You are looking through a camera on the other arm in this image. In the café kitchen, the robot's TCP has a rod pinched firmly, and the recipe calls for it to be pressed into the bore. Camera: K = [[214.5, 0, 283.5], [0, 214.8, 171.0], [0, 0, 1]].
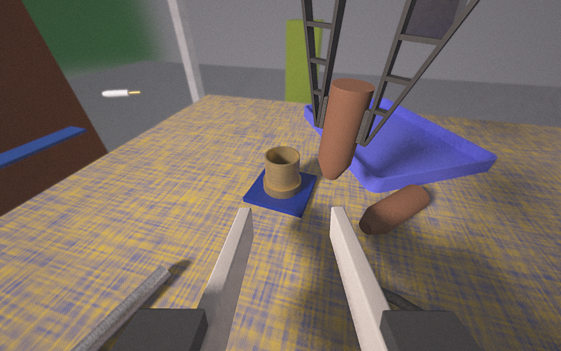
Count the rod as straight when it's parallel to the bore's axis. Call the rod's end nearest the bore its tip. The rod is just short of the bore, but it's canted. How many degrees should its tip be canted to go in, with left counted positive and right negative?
-3°

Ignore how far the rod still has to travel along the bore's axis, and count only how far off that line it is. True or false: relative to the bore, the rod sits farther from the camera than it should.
False

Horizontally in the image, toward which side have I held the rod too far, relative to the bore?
The right.

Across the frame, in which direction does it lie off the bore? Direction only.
right

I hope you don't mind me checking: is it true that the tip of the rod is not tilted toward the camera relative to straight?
Yes

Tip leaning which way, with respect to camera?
Away from the camera.
